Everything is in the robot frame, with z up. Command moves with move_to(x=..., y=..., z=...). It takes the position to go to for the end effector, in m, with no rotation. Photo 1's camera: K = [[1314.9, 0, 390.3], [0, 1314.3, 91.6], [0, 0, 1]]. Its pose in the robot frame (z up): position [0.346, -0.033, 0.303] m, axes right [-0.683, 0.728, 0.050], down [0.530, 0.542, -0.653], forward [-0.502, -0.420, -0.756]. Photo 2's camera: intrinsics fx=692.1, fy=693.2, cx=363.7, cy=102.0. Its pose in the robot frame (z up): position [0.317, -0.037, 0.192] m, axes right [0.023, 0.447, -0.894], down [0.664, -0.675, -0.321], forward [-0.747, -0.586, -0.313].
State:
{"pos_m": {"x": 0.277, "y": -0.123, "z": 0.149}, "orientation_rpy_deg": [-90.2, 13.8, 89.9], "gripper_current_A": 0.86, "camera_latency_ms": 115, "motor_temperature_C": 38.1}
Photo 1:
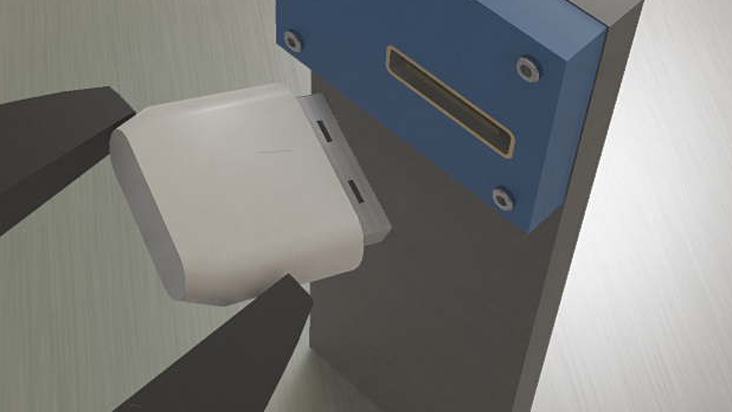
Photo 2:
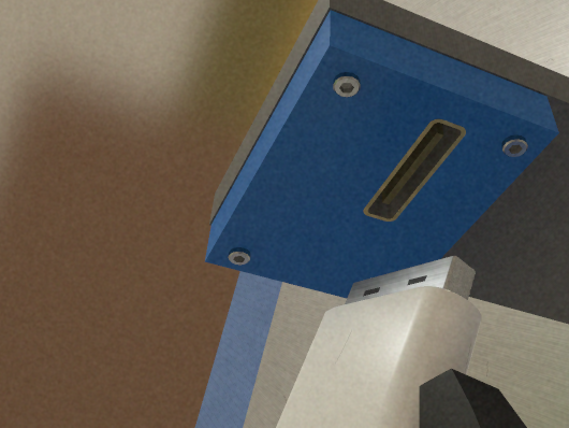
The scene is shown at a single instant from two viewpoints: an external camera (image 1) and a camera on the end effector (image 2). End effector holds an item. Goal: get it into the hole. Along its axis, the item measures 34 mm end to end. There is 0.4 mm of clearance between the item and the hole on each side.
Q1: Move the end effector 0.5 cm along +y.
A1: move_to(x=0.277, y=-0.118, z=0.149)
